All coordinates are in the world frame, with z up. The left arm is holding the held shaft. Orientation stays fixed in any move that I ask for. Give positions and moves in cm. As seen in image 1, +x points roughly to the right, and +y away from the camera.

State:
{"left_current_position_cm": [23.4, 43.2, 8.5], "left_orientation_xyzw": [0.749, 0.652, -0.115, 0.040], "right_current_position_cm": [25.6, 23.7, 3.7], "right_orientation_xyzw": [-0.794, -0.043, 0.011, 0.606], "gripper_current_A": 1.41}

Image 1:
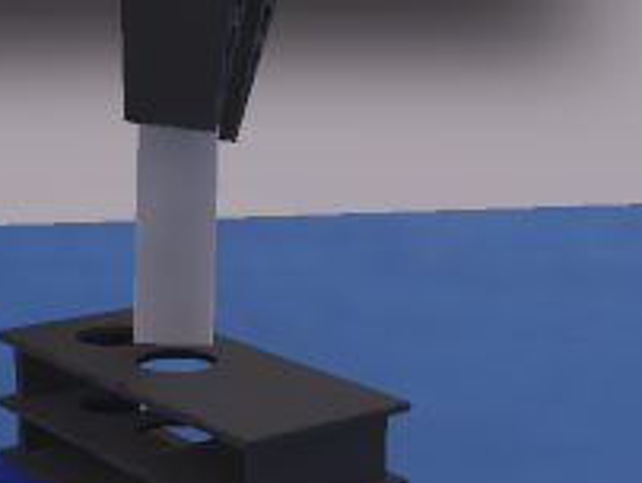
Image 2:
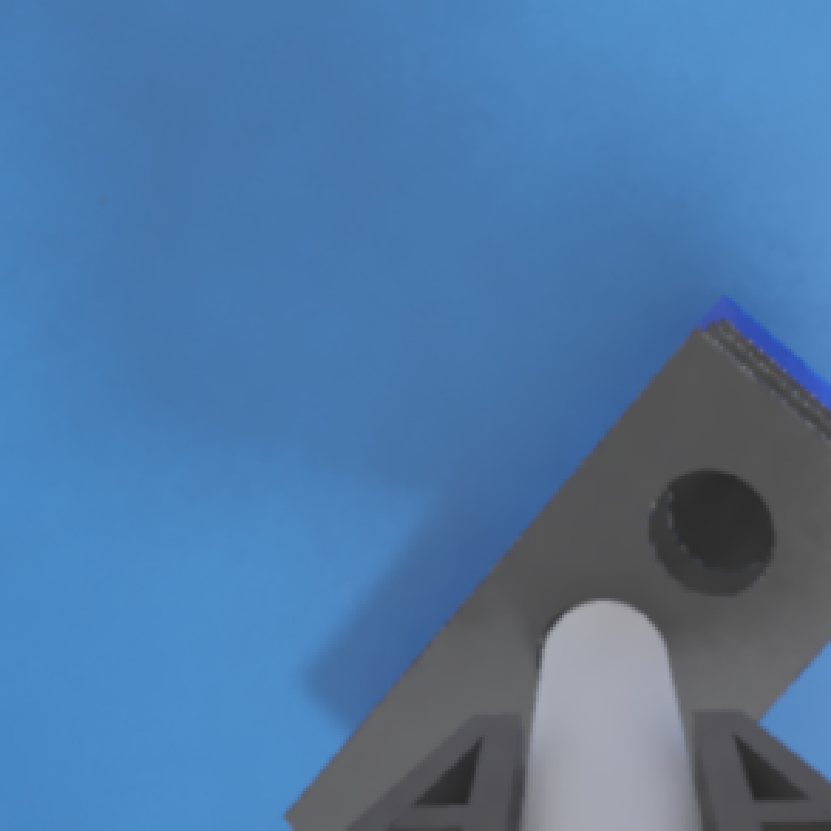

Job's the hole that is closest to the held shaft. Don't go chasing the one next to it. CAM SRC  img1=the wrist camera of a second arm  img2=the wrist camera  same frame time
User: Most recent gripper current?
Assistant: 1.41 A

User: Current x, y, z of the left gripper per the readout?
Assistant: [23.4, 43.2, 8.5]

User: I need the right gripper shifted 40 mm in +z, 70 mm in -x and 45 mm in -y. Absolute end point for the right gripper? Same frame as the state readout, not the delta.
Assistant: [18.6, 19.2, 7.7]
